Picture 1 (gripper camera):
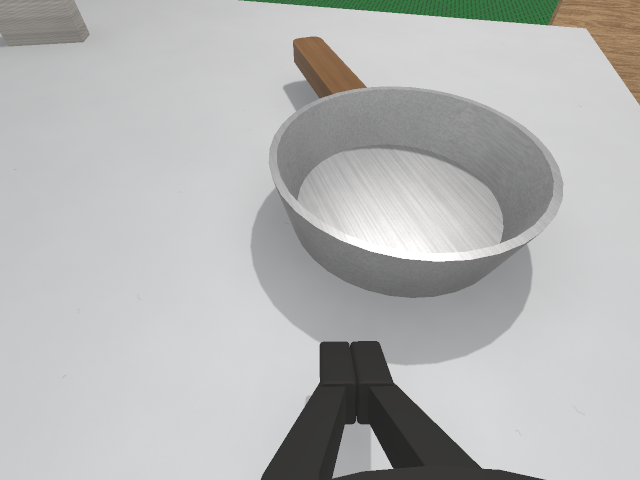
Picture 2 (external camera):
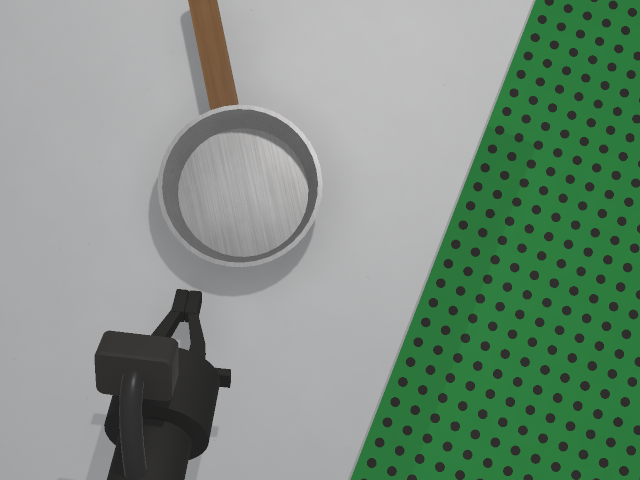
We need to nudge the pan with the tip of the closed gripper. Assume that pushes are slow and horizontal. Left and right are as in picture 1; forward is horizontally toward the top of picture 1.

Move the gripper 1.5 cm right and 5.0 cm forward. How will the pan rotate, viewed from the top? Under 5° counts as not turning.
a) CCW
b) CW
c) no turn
c
